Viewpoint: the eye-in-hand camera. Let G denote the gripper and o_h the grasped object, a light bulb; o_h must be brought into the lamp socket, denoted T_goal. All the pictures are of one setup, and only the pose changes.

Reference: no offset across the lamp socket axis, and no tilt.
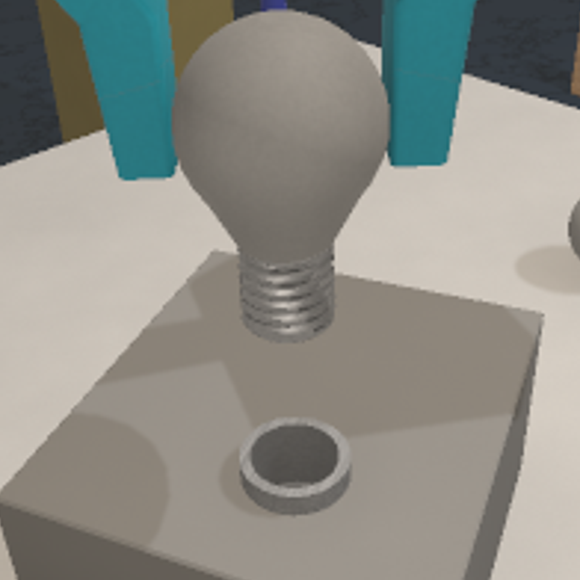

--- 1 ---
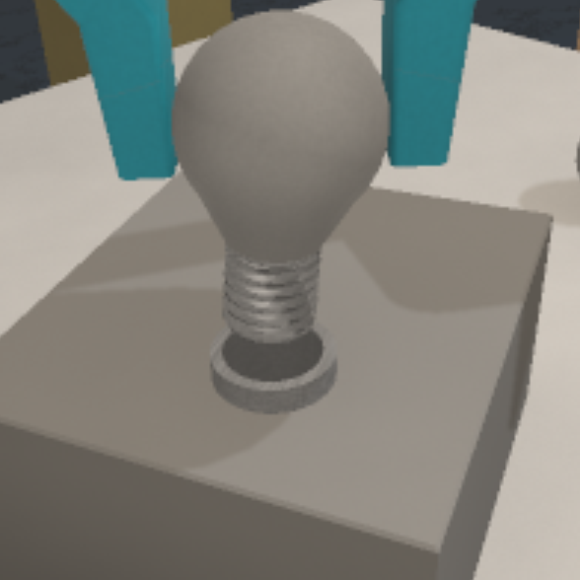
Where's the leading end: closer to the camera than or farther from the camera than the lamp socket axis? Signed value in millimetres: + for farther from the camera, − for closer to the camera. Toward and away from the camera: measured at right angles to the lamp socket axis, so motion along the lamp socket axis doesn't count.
4.4
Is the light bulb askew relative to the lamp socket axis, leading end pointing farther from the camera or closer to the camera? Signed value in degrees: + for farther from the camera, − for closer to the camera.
0
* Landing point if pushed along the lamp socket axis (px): (269, 330)
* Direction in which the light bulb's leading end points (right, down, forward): [-0.04, 0.83, 0.55]
